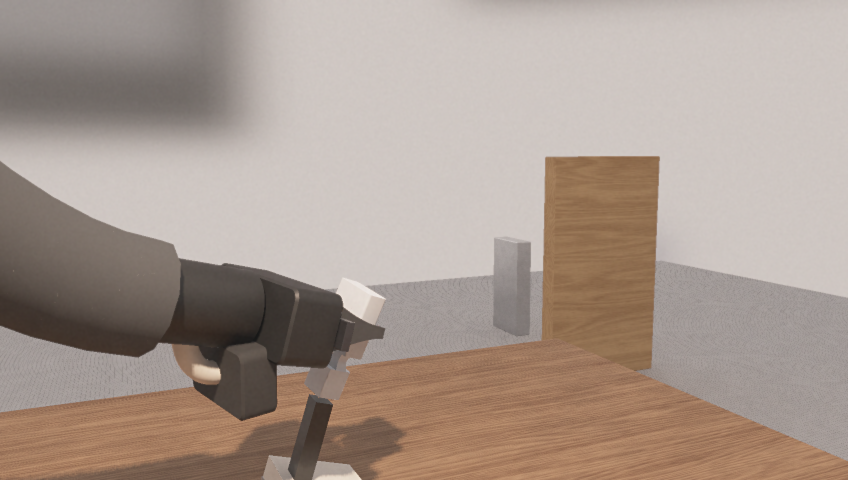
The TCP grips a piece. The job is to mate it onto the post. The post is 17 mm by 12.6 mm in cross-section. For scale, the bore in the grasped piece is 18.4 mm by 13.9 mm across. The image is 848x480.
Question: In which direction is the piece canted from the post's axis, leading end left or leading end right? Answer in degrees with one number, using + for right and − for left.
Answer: -6
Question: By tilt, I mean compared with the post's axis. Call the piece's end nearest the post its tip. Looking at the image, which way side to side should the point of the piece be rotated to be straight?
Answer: Right
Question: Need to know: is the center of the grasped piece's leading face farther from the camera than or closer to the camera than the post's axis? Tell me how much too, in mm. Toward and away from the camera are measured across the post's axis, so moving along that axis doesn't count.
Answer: Hard to tell from this view: somewhere between 2 mm farther and 14 mm farther. A closer look or another angle would help.
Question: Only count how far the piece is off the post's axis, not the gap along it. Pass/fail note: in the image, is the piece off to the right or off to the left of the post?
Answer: Off to the left
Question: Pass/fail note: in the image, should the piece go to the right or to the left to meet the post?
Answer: To the right
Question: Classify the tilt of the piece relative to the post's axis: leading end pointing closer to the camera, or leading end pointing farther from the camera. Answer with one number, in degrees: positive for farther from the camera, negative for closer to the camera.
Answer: +3
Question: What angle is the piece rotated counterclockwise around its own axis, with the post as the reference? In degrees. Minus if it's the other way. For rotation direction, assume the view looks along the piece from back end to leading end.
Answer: +16
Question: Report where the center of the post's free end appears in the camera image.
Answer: [321, 399]
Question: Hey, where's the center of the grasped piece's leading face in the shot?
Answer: [321, 392]
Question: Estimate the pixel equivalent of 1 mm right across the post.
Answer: 1.5
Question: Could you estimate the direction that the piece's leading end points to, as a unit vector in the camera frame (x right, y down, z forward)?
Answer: [-0.38, 0.92, 0.04]
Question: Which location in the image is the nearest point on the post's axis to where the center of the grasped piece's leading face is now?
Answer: [322, 393]
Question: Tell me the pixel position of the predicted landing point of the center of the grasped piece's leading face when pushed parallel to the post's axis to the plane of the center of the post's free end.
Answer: [319, 397]
